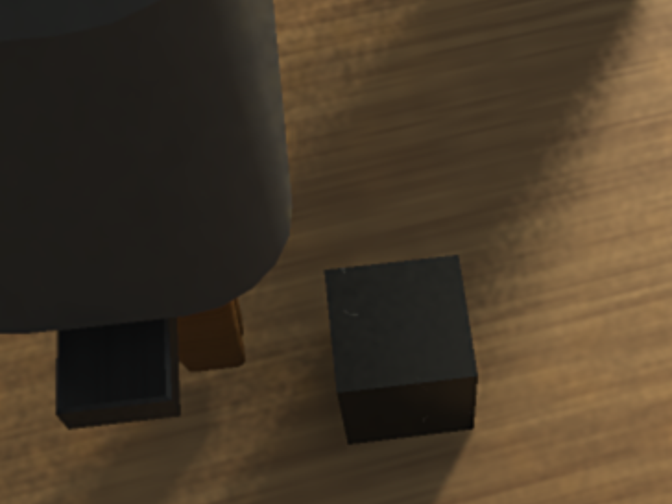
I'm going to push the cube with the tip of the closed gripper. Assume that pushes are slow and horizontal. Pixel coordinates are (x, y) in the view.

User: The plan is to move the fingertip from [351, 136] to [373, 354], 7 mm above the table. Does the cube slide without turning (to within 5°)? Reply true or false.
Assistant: false
